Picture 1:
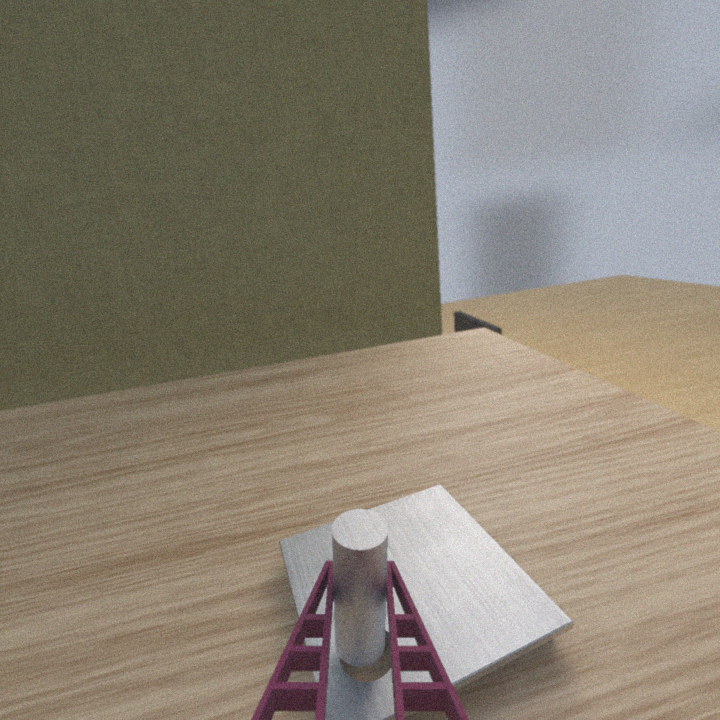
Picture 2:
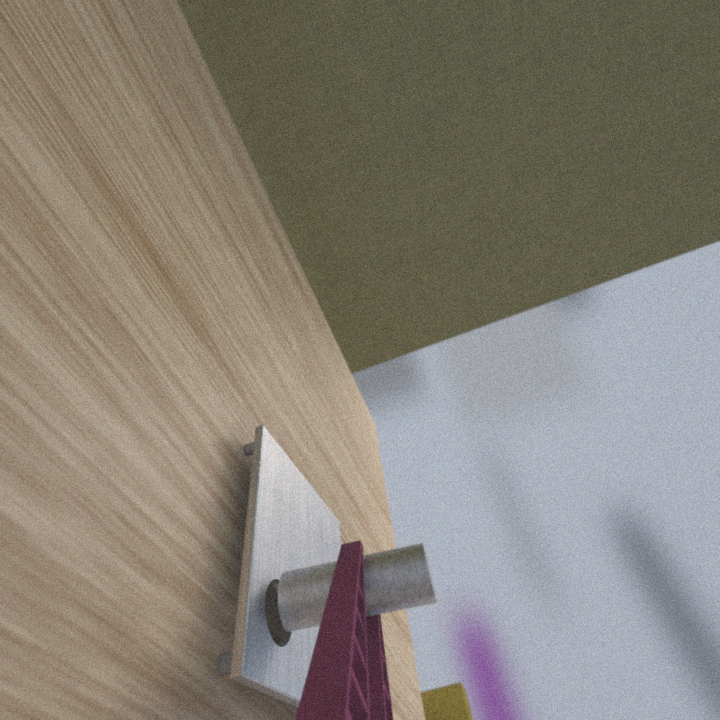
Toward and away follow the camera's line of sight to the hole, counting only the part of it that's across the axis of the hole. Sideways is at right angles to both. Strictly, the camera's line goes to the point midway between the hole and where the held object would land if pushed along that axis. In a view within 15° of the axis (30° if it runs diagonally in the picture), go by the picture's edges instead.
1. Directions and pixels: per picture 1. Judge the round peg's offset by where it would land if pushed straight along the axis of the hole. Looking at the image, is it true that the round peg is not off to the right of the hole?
Yes
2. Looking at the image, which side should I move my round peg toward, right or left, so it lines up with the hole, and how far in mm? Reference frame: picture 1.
Right, 1.9 mm
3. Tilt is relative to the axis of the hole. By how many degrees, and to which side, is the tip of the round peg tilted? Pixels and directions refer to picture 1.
6° to the left
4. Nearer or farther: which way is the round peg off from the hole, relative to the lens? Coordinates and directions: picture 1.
Farther
